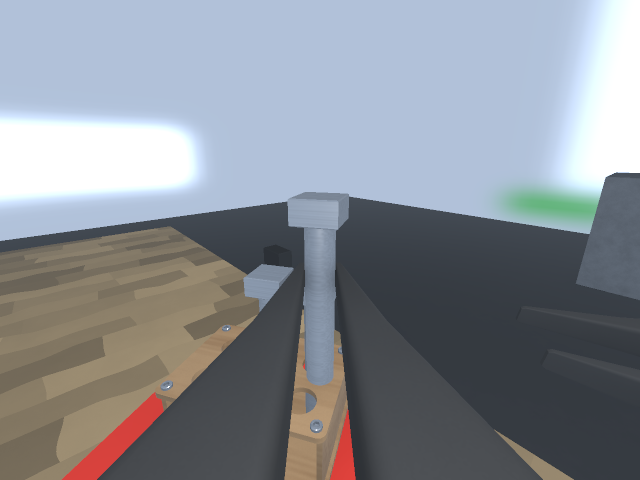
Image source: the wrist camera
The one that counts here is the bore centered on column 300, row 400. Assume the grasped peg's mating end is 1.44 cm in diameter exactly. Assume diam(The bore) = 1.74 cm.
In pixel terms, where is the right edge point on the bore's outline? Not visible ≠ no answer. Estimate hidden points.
(316, 399)
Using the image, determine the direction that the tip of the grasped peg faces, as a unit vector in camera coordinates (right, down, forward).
[0.00, 0.96, 0.29]
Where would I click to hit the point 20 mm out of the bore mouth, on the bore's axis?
(299, 368)
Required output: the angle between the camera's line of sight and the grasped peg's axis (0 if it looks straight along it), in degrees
48°
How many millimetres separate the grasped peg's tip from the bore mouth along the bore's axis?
11.1 mm
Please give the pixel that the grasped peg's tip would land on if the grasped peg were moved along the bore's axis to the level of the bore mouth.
(320, 391)
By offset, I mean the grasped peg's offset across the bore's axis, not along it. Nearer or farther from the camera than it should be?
farther
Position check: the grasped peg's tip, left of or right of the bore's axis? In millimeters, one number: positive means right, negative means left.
+10.5
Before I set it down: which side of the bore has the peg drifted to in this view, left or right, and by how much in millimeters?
Right, 10.5 millimeters
